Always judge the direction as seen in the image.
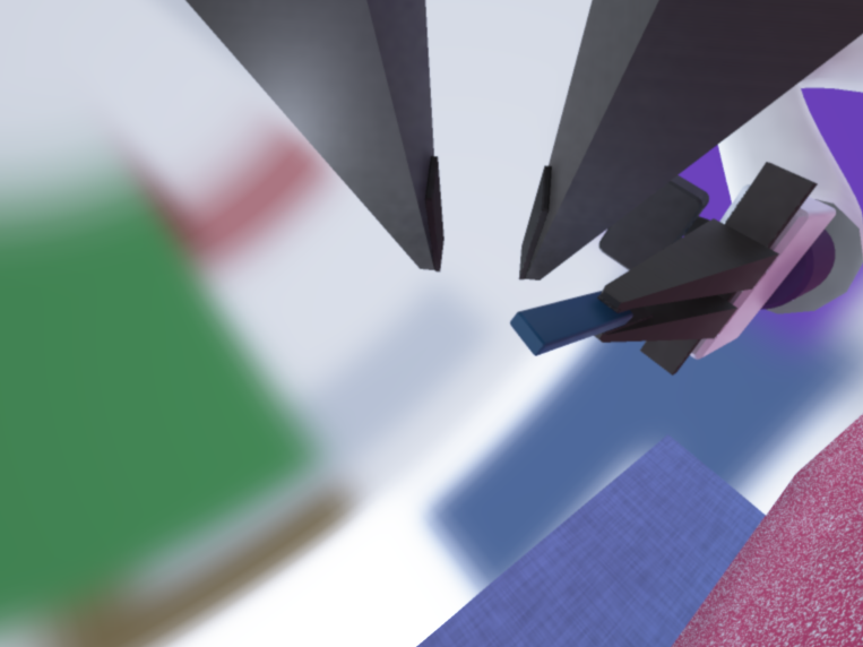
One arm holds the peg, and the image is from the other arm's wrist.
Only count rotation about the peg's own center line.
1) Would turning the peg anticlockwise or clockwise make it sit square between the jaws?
Anticlockwise
